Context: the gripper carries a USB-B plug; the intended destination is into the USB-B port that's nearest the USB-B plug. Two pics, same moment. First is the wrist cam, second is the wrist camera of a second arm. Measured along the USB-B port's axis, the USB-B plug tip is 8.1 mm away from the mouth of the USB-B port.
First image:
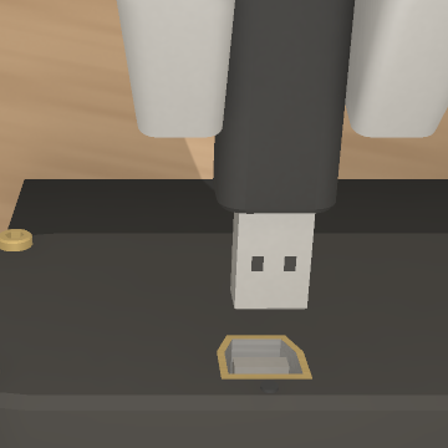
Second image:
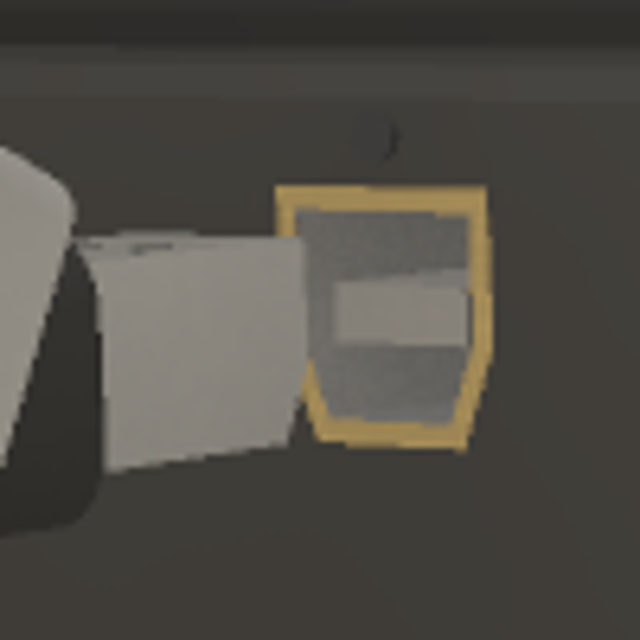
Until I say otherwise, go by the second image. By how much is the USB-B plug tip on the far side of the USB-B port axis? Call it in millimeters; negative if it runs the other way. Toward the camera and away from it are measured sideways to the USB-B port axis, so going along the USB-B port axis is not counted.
0.1
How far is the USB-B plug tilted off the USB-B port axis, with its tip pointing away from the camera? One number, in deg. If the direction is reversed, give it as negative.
0
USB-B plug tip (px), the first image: (265, 294)
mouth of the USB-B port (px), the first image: (261, 356)
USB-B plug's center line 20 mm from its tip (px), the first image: (276, 126)
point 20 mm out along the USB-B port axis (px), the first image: (271, 198)
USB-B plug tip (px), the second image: (228, 337)
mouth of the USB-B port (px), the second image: (386, 316)
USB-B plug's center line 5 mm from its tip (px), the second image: (127, 350)
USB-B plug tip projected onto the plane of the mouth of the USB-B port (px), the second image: (384, 317)
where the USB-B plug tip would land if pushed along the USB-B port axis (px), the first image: (261, 356)
